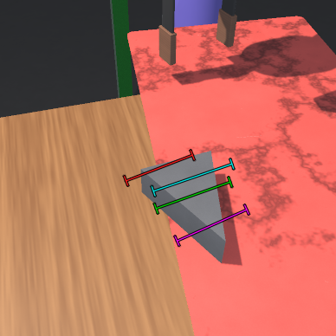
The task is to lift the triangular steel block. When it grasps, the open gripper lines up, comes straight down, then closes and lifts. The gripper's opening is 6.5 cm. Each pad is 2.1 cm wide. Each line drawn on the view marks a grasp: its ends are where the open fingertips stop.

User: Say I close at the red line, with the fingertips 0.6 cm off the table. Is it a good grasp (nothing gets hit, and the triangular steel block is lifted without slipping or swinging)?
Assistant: No
